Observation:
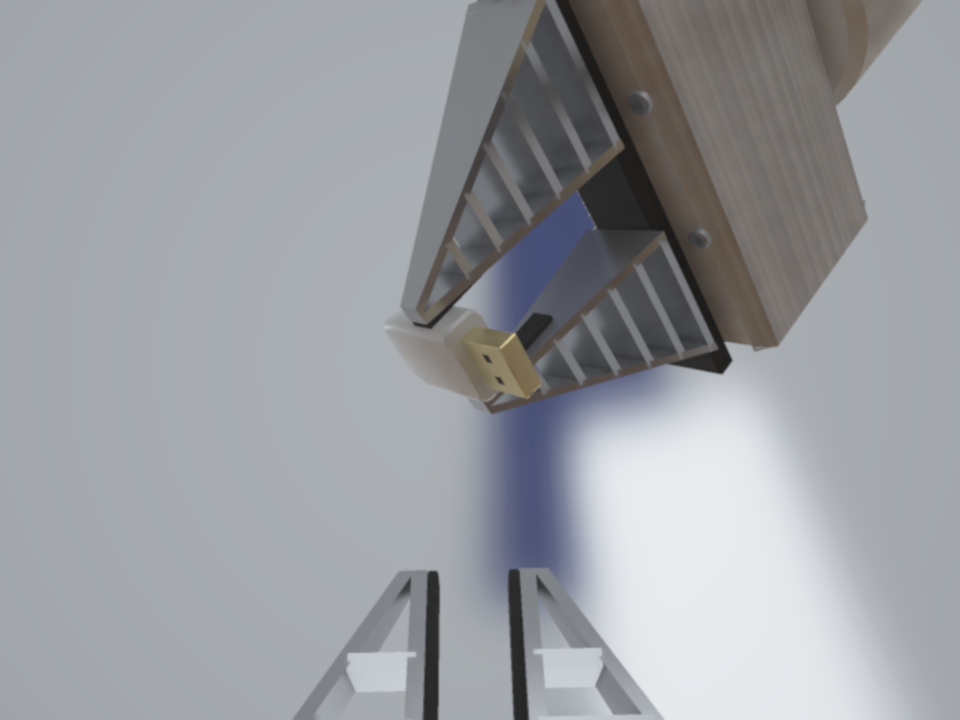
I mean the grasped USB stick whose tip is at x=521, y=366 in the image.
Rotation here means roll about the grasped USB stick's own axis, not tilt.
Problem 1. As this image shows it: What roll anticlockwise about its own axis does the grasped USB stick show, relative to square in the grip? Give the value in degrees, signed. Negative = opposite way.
-5
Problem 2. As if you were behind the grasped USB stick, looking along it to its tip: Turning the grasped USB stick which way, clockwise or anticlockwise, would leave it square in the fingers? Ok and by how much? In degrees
clockwise, 5°
